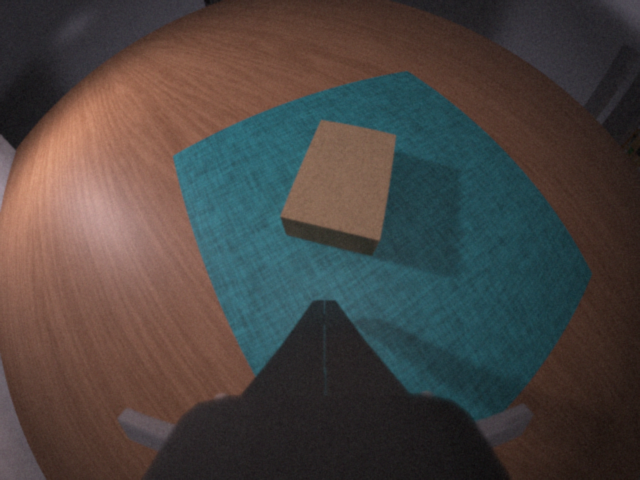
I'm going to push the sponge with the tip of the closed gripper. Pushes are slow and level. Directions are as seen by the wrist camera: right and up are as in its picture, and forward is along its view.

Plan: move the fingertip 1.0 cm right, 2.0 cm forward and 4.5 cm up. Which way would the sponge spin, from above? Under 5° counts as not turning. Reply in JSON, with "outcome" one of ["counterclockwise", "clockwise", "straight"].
{"outcome": "straight"}
